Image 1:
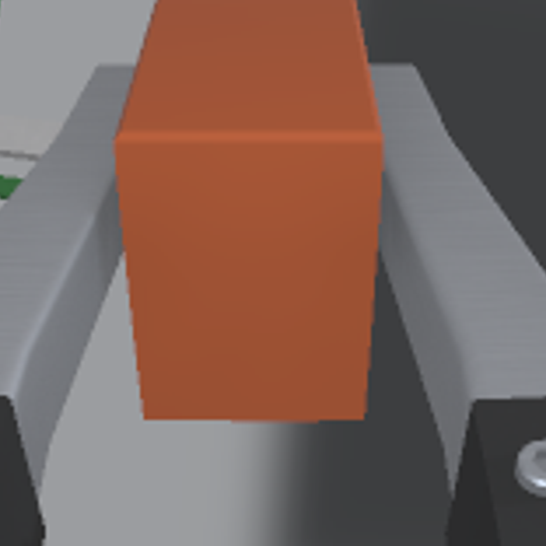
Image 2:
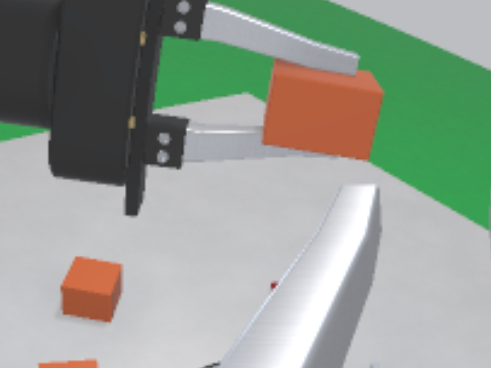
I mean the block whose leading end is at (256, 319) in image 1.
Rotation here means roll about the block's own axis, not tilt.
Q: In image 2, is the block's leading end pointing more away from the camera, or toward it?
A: toward

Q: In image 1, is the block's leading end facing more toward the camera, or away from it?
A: away
